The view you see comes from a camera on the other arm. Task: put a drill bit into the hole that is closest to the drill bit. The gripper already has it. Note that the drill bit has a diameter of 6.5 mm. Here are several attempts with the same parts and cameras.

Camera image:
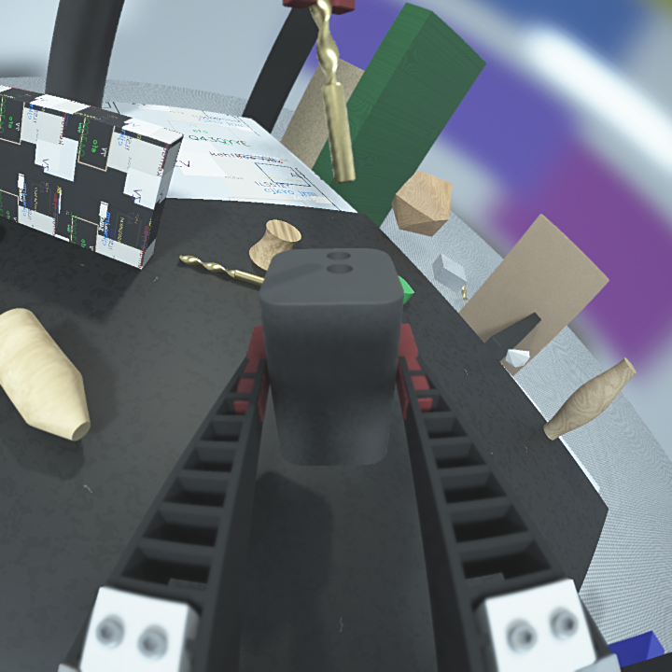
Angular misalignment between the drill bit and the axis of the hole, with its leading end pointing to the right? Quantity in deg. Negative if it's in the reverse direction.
7
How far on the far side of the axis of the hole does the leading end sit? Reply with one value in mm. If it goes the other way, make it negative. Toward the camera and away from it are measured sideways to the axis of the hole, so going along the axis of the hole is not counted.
3
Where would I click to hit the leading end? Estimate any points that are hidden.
[345, 181]

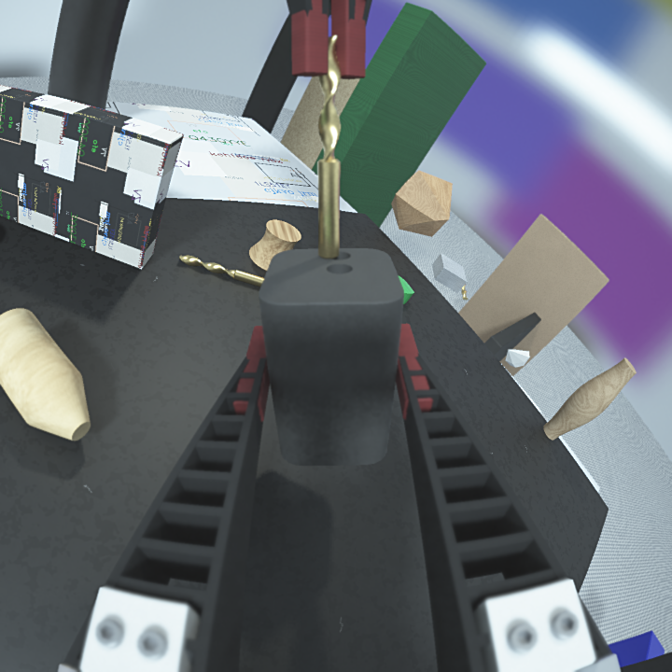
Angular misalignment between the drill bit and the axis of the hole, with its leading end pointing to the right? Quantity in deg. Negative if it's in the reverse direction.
-1
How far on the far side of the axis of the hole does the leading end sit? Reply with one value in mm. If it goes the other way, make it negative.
-1
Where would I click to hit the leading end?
[328, 256]
